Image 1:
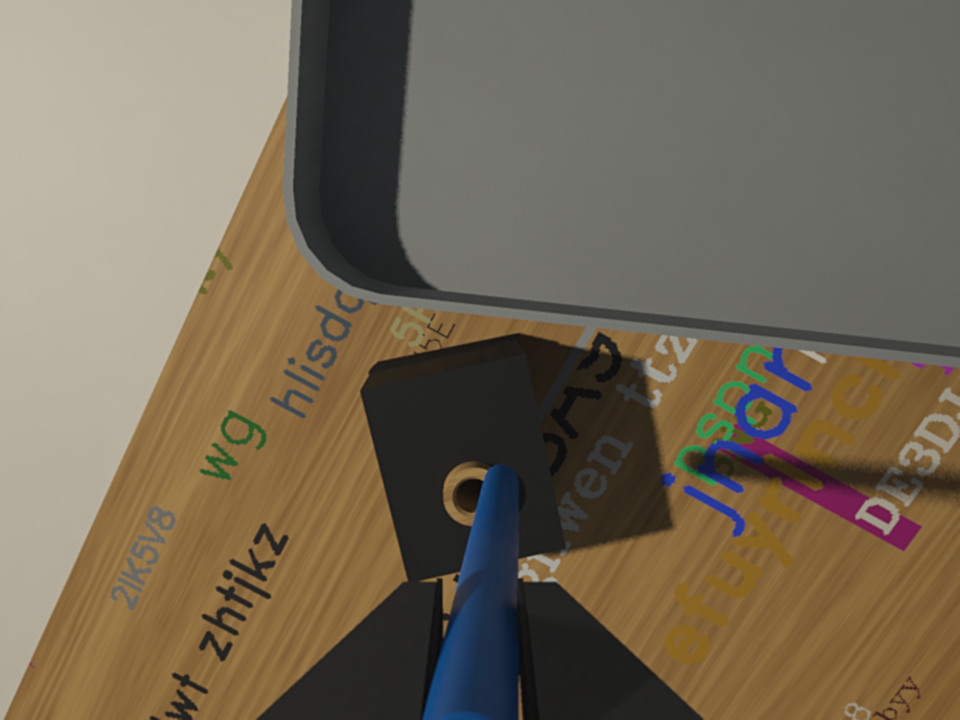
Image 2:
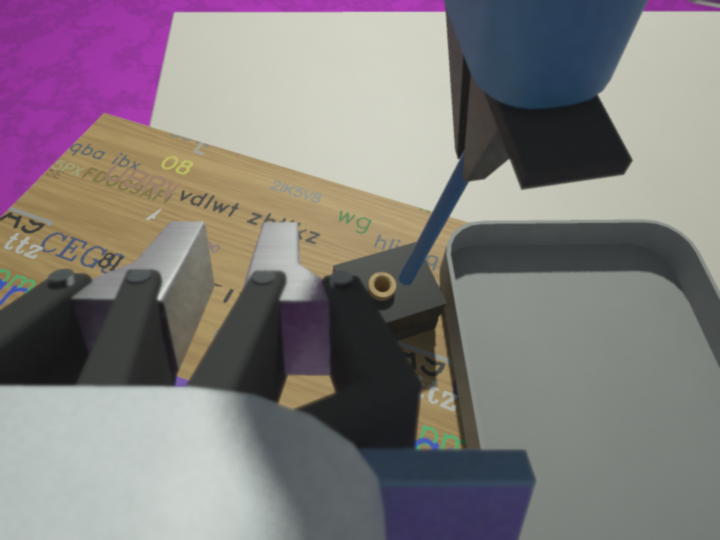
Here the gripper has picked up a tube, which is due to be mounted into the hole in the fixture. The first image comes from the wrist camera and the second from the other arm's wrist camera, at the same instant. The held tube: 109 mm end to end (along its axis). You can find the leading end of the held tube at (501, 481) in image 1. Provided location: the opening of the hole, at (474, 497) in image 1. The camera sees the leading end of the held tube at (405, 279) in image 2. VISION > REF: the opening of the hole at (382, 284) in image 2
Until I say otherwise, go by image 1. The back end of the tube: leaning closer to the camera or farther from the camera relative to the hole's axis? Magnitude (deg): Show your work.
If it were straight, the tube would be seen about 20° from end-on
It's seen about 11° from end-on
Its back end leans 20 - 11 = 9° closer to the camera, so its tip points farther from the camera
Answer: closer, 9°
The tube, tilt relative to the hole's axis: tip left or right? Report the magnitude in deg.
right, 4°
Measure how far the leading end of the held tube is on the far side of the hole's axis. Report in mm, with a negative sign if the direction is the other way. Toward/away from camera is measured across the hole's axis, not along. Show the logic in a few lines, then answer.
Image 1: tip at (501, 481), hole at (474, 497)
Image 2: tip at (405, 279), hole at (382, 284)
Let g be the gap along the axis, d the offset away from image 1's camera, and s the offset to the right in image 1
s ≈ 6.7 mm
In image 1 it looks -2.8 mm out along the axis: 0.35 g + 0.94 d - 0.05 s = -2.8
In image 2 it looks 5.8 mm out along the axis: 0.46 g - 0.46 d - 0.76 s = 5.8
Solving: g = 15.3 mm, d = -8.3 mm
Answer: -8.3
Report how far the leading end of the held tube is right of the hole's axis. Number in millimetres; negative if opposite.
6.7
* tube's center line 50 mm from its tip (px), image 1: (493, 542)
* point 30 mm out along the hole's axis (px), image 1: (478, 549)
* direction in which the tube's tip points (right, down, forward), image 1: [0.05, -0.02, 1.00]
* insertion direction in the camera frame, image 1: [-0.04, -0.17, 0.98]
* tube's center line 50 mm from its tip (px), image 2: (439, 217)
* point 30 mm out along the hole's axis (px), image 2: (390, 257)
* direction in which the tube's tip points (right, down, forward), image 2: [-0.22, 0.56, 0.80]
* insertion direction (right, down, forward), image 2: [-0.08, 0.47, 0.88]
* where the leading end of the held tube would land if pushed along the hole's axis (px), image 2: (400, 292)
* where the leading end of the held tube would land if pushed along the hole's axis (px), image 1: (496, 460)
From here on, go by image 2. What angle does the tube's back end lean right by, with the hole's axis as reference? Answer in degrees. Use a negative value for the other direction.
5
